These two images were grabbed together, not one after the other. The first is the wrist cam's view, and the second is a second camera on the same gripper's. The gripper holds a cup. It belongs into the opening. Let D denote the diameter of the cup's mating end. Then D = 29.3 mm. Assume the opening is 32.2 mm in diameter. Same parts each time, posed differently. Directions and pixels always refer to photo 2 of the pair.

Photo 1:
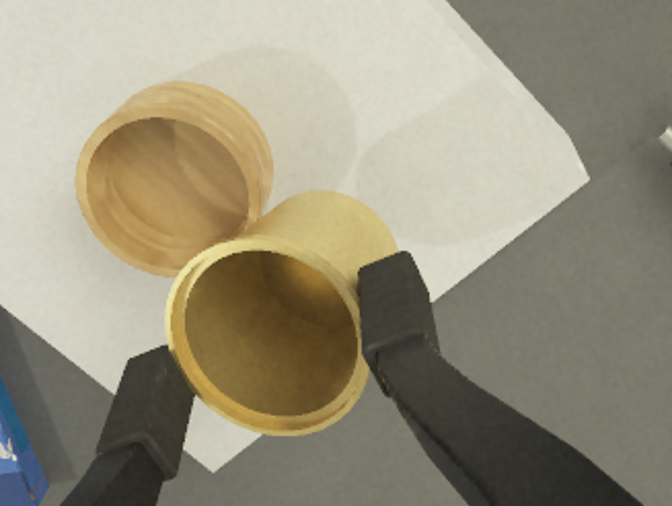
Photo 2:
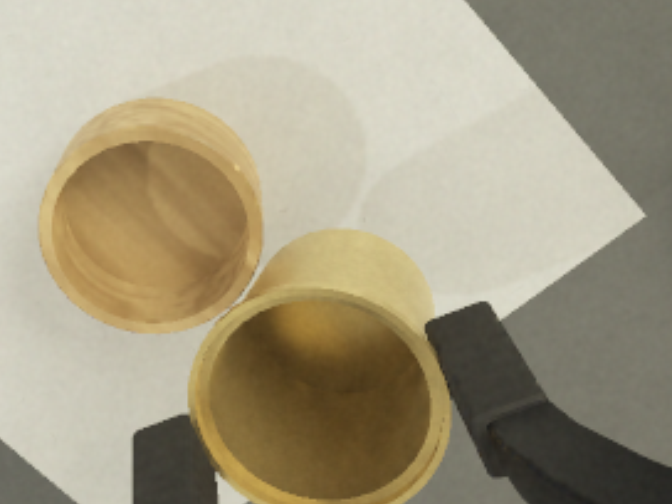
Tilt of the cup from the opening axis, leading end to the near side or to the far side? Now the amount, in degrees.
far side, 6°
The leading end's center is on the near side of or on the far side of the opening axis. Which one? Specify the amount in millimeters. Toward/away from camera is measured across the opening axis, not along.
far side, 12.8 mm
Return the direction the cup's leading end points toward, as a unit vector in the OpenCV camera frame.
[0.26, -0.33, 0.91]

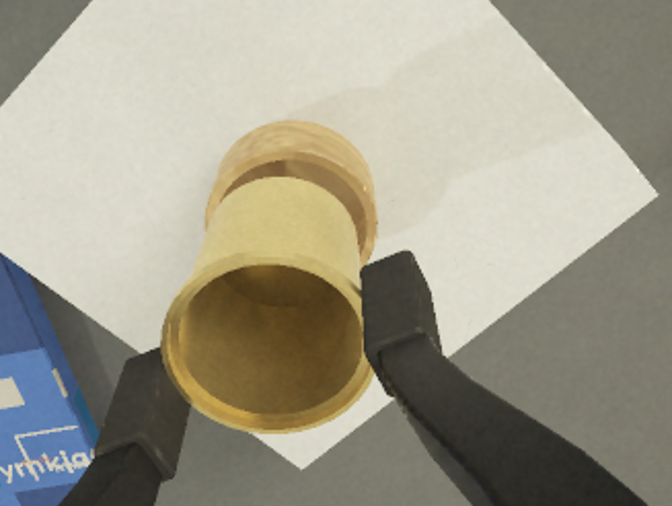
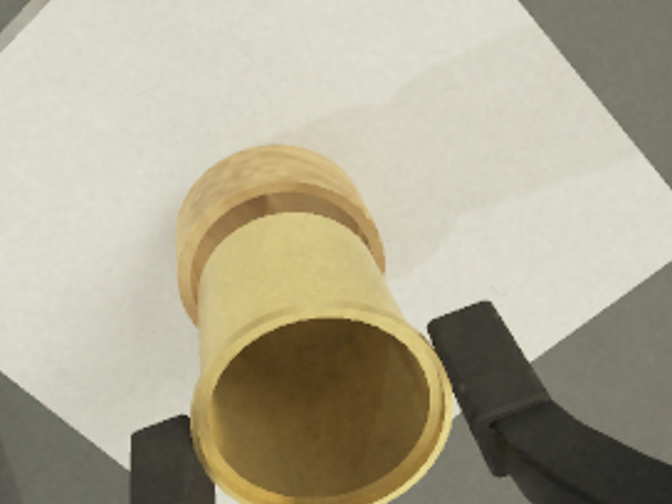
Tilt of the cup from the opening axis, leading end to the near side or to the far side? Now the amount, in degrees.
0°
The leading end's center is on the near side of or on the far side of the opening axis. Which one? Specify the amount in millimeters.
near side, 4.5 mm
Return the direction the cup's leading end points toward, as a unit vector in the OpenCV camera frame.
[-0.02, -0.47, 0.88]

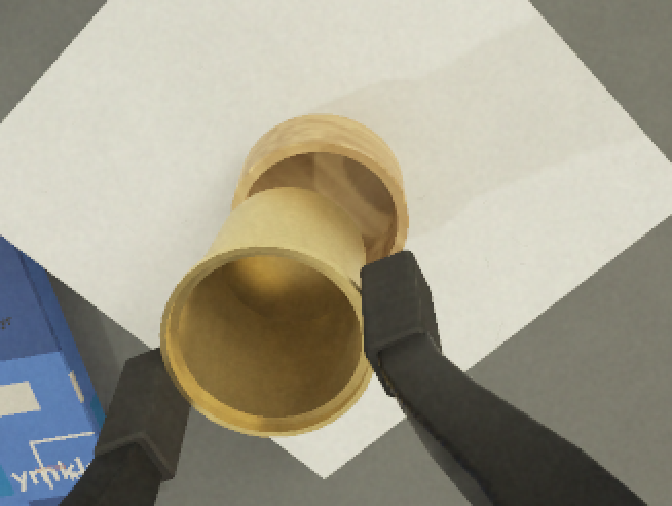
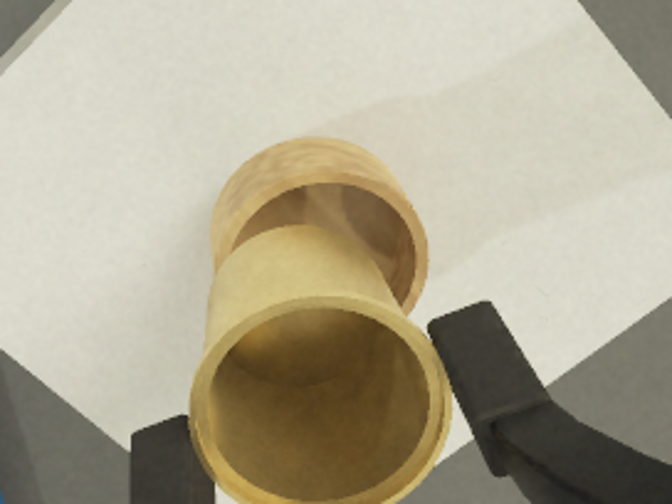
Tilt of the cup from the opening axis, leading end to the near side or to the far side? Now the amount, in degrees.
far side, 5°
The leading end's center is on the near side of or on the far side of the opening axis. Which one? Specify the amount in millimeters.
far side, 0.3 mm
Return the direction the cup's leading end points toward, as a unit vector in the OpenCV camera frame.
[0.04, -0.37, 0.93]

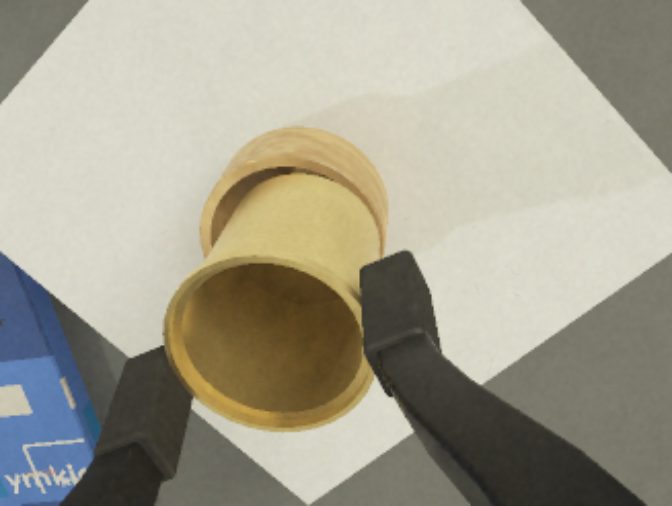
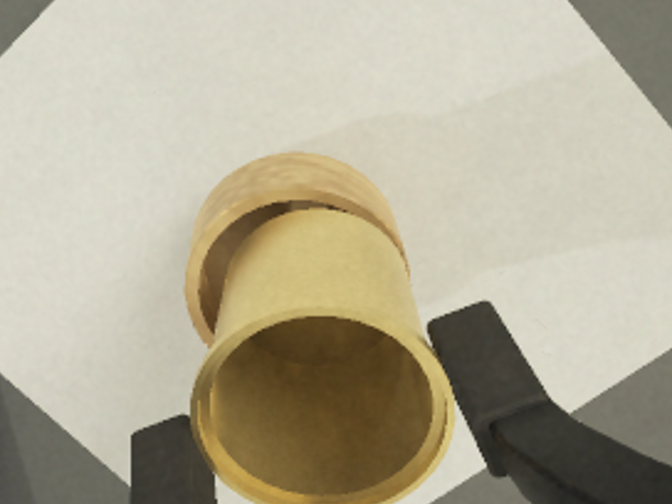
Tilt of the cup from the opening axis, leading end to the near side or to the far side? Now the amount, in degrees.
near side, 3°
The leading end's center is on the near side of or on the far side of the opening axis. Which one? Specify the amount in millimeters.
near side, 0.8 mm
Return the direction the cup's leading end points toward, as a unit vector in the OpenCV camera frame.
[0.11, -0.48, 0.87]

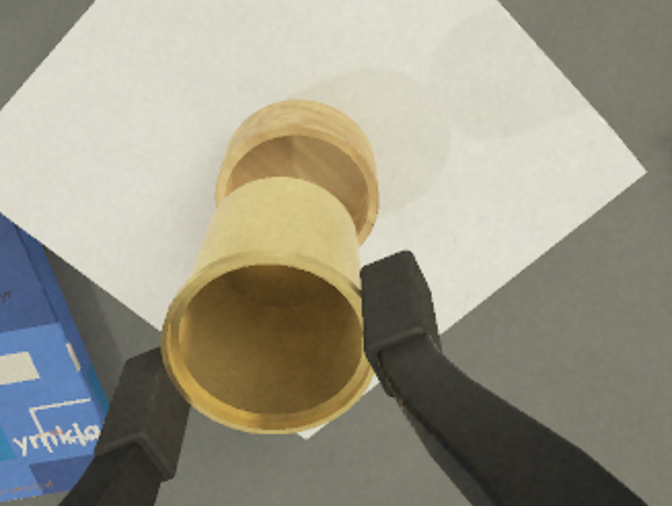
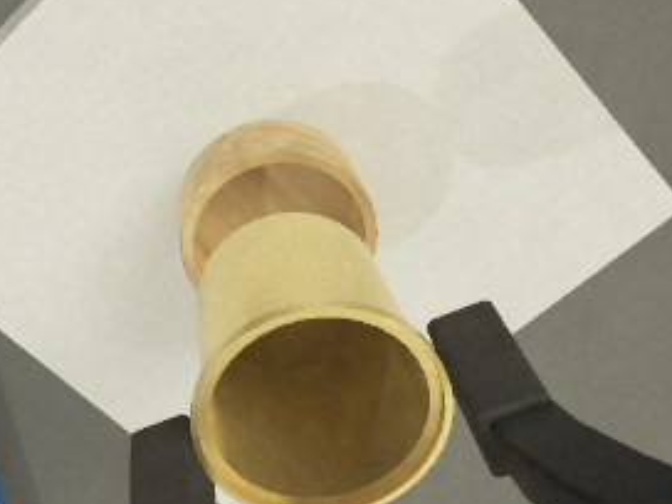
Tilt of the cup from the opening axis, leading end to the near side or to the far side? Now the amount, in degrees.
0°
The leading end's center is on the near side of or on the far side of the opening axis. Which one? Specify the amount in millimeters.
near side, 3.8 mm
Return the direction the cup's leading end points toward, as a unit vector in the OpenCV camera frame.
[-0.02, -0.47, 0.88]

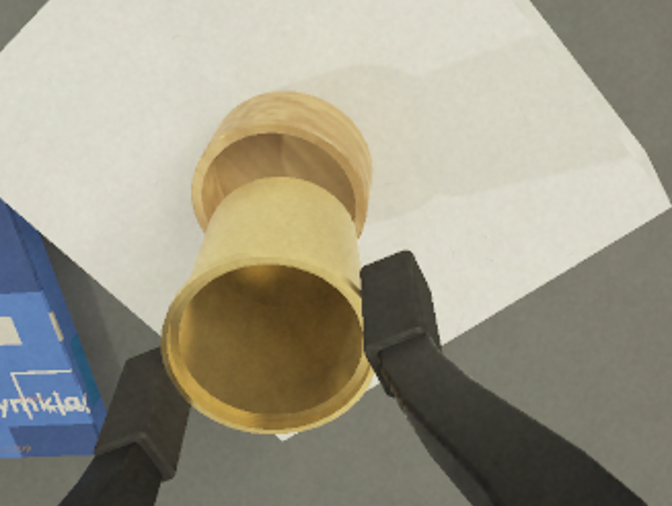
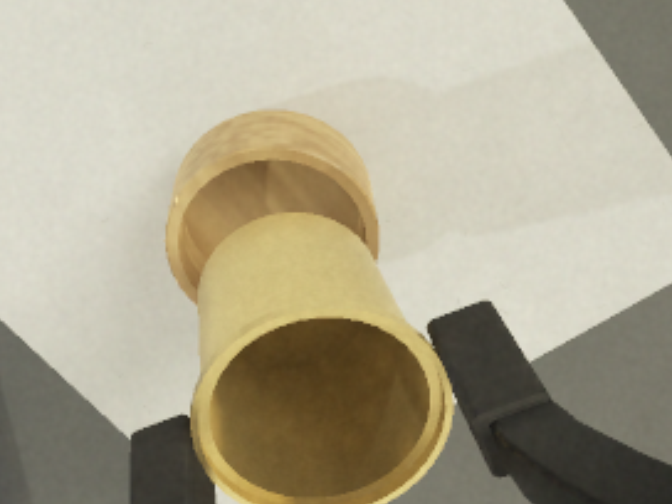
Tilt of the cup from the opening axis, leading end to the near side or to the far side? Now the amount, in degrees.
far side, 2°
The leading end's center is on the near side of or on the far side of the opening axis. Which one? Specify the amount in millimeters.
far side, 2.0 mm
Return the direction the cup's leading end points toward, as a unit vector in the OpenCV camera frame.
[-0.02, -0.47, 0.88]
